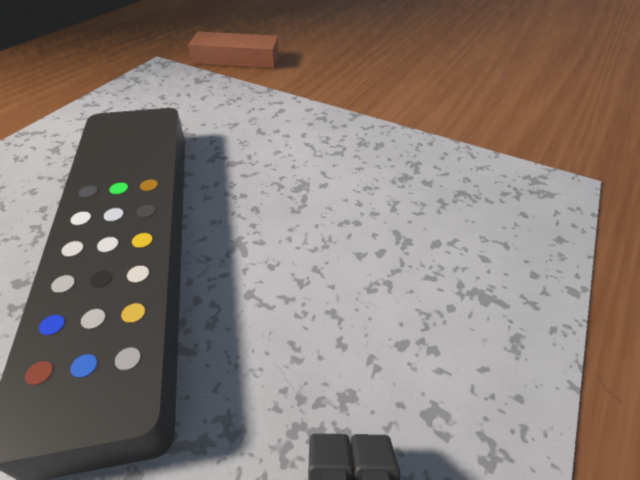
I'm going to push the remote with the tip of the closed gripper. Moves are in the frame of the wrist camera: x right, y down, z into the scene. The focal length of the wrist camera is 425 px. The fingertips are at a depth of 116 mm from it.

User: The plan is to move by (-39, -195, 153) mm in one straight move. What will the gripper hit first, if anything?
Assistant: Nothing
